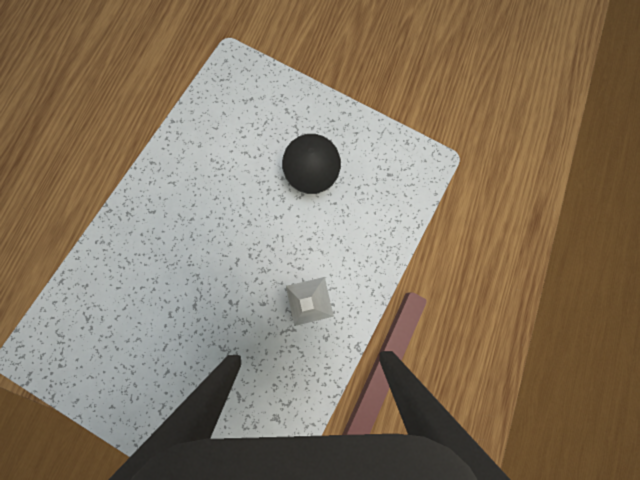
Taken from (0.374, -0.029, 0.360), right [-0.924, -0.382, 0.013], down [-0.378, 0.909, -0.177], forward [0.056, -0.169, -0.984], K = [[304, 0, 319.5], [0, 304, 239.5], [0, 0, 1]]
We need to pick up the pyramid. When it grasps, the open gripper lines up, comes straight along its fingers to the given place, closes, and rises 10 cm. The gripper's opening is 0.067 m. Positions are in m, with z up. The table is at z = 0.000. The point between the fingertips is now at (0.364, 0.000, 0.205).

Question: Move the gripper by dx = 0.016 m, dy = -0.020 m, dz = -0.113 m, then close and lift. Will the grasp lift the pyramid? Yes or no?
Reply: Yes
